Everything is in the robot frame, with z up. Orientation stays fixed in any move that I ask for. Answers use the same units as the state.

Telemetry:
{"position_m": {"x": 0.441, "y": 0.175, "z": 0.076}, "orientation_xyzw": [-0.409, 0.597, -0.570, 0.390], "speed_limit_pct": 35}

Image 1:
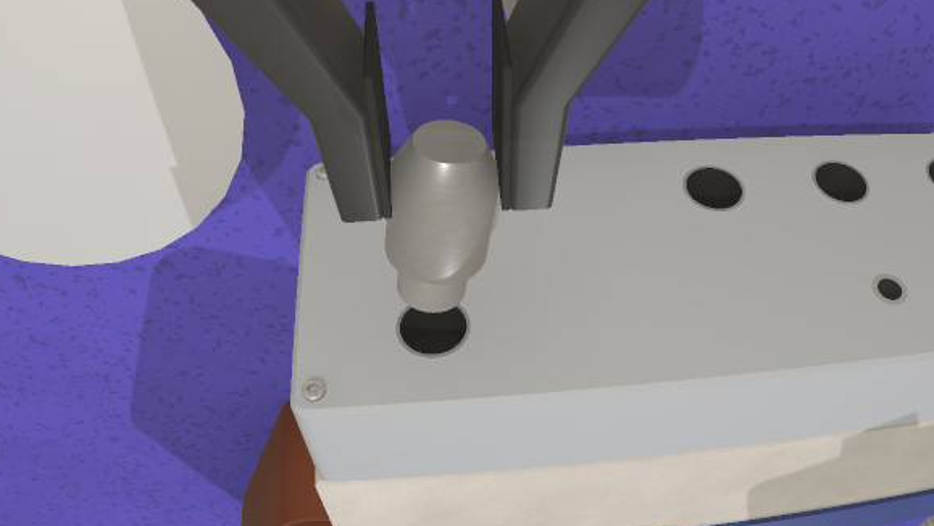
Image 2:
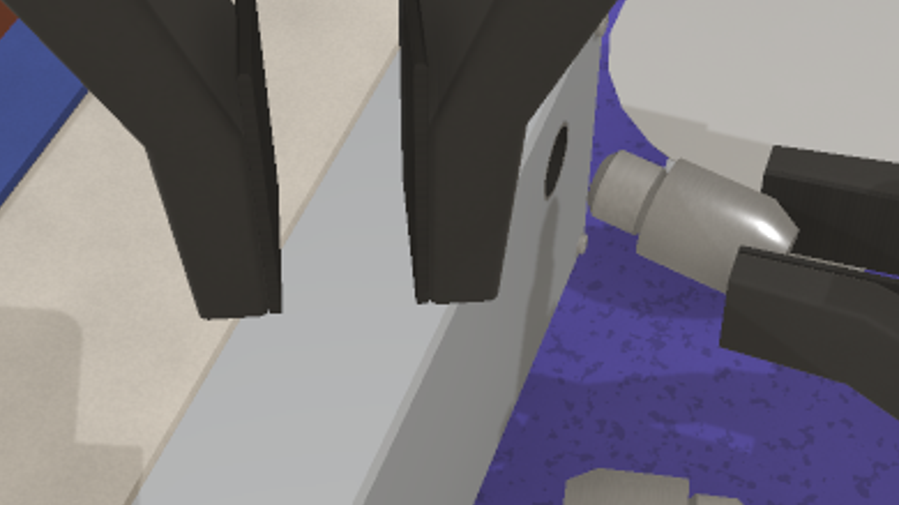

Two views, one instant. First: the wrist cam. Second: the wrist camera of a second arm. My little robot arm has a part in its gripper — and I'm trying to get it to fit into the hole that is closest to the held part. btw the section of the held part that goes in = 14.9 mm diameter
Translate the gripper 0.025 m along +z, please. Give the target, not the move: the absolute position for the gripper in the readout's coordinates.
{"x": 0.441, "y": 0.175, "z": 0.101}
